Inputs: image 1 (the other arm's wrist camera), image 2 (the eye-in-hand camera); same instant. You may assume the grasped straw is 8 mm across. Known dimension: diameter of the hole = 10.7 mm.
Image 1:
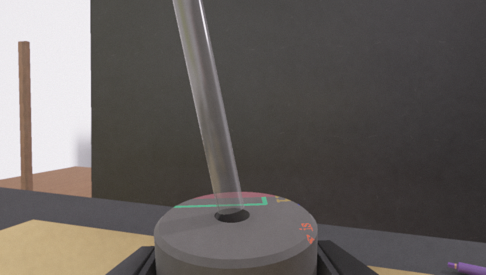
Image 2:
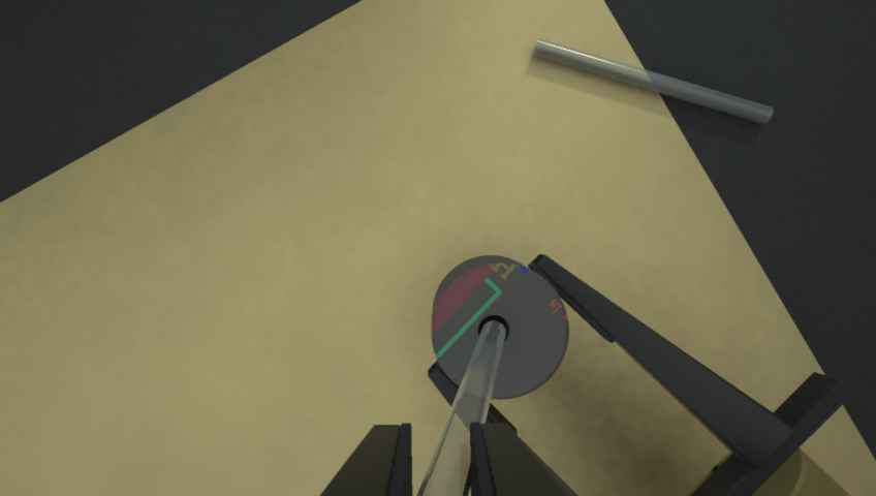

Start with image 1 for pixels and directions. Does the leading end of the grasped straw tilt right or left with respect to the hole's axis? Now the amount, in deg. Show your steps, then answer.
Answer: Leading end at [231, 209]
50 mm back along its center line: [196, 41]
If it were straight, that would be at [226, 35]
The difference has a component of 31.3 px left
At about 3.61 px/mm, that's 31.3 / 3.61 = 8.7 mm
Its back end leans asin(8.7 / 50) = 10° that way, so its leading end points right
=> Right, 10°
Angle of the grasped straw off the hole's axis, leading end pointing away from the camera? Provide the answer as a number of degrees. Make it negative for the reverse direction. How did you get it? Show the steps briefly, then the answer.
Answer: If it were straight, the grasped straw would be seen about 67° from end-on
It's seen about 72° from end-on
Its back end leans 72 - 67 = 5° farther from the camera, so its leading end points closer to the camera
=> -5
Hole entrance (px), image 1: [232, 215]
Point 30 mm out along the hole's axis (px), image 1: [229, 115]
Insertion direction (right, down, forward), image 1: [0.02, 0.98, 0.18]
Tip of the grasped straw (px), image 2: [493, 332]
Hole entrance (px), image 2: [493, 330]
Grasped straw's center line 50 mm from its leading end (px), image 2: [476, 386]
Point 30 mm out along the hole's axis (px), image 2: [503, 351]
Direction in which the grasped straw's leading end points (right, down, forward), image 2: [0.18, -0.13, 0.98]
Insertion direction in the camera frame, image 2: [0.00, -0.06, 1.00]
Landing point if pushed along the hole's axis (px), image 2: [493, 331]
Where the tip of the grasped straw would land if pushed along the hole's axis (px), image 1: [231, 215]
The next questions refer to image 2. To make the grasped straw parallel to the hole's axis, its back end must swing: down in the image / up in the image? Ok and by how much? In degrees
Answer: Up, 4°
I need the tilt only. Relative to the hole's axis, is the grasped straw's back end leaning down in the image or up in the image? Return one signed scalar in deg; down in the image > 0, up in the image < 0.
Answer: 4
